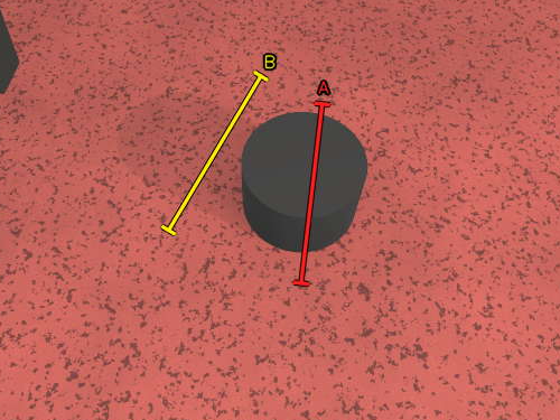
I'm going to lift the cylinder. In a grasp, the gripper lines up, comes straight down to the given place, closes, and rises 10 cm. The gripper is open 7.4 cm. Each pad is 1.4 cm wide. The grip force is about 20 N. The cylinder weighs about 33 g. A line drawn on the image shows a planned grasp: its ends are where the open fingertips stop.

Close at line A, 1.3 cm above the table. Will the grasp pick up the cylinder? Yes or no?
Yes
